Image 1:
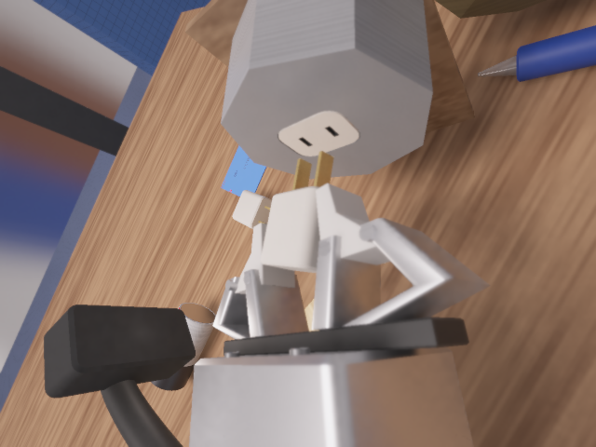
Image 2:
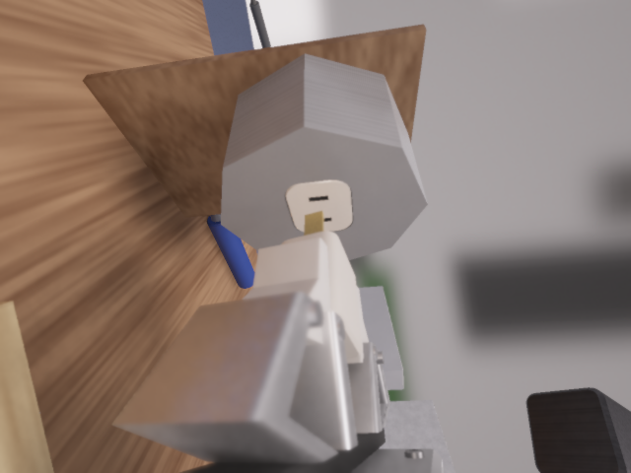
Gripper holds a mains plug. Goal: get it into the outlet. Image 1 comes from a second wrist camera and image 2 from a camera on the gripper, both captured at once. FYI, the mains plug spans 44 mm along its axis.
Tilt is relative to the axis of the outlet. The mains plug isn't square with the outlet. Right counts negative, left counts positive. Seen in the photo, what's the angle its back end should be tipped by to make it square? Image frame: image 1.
-7°
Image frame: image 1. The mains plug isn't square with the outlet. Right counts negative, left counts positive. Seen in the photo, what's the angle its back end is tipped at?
7°
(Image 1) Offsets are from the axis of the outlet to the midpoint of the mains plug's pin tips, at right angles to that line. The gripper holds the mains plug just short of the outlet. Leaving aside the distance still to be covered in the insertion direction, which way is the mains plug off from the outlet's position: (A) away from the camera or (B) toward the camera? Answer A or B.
A
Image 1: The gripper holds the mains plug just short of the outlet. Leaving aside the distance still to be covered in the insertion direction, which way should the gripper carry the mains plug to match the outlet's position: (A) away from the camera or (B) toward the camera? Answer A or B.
B
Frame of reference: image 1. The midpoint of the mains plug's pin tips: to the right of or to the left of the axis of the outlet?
Left
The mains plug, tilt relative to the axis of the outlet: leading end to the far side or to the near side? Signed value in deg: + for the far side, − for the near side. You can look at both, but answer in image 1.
-6
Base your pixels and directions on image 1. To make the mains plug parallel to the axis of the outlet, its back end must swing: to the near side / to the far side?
Near side
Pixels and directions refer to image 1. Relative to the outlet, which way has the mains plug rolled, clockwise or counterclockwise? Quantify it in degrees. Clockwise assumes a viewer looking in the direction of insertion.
Counterclockwise, 12°
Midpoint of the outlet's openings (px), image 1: (318, 136)
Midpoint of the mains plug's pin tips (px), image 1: (315, 157)
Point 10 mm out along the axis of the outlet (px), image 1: (317, 159)
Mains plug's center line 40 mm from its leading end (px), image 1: (298, 258)
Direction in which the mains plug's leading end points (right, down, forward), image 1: [0.17, -0.97, 0.19]
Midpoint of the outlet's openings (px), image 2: (320, 209)
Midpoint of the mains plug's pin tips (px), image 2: (320, 226)
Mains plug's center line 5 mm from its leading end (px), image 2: (320, 236)
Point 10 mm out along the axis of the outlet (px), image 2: (321, 231)
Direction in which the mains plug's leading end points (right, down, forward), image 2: [0.01, -0.72, 0.69]
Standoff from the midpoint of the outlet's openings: 8.6 mm
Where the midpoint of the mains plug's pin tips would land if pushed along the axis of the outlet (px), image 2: (319, 207)
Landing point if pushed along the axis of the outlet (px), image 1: (316, 138)
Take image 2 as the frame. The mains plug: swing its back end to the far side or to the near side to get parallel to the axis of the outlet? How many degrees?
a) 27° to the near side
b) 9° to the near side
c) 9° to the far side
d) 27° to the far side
c
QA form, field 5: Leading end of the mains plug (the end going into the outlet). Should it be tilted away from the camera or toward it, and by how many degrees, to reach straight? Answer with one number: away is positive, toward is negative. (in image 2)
-9°
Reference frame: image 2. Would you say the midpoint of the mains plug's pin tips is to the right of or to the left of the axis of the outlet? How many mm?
Left, 0.4 mm
